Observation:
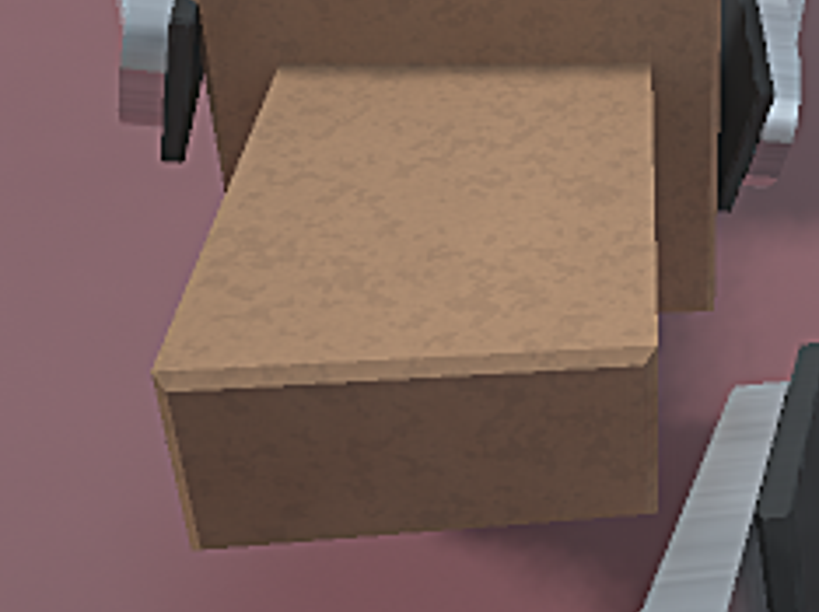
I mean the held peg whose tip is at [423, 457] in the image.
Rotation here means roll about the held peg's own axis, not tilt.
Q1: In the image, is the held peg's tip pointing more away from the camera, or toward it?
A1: Toward
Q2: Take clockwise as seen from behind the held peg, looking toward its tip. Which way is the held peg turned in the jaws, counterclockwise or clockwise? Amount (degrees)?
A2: 12 degrees clockwise
